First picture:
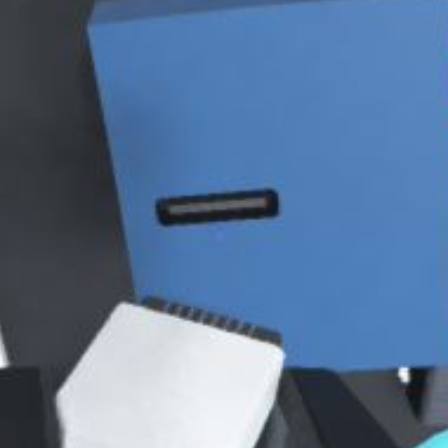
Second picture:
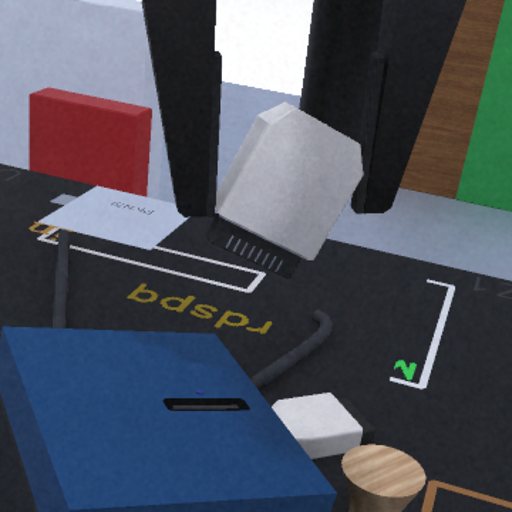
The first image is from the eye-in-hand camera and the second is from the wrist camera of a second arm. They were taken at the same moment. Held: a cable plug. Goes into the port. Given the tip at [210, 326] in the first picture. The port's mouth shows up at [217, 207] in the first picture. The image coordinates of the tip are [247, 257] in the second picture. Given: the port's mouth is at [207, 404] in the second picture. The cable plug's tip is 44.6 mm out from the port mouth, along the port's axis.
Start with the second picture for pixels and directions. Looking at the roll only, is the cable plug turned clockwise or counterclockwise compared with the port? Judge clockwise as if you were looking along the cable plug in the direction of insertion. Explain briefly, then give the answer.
Across its tip, its midline runs from [206, 237] to [287, 276]
Matched to the port, that would run from [208, 241] to [284, 273]
So it's rolled about 13° clockwise
Final answer: Clockwise
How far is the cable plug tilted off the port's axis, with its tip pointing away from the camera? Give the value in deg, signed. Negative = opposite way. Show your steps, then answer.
If it were straight, the cable plug would be seen about 71° from end-on
It's seen about 80° from end-on
Its tail end leans 80 - 71 = 9° away from the camera, so its tip points toward the camera
Final answer: -9
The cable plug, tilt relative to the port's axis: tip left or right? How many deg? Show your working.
Tip at [247, 257]
30 mm back along its center line: [306, 152]
If it were straight, that would be at [278, 143]
The difference has a component of 29.5 px right
At about 4.11 px/mm, that's 29.5 / 4.11 = 7.2 mm
Its tail end leans asin(7.2 / 30) = 14° that way, so its tip points left
Final answer: Left, 14°
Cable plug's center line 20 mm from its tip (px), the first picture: [171, 397]
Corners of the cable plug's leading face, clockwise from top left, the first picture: [143, 292], [283, 332], [278, 360], [141, 321]
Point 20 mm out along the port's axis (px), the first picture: [215, 255]
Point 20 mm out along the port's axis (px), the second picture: [224, 341]
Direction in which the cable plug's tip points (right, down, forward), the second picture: [-0.48, 0.84, 0.27]
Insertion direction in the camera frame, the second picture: [-0.24, 0.87, 0.43]
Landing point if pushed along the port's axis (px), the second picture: [207, 404]
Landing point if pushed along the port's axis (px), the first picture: [216, 207]
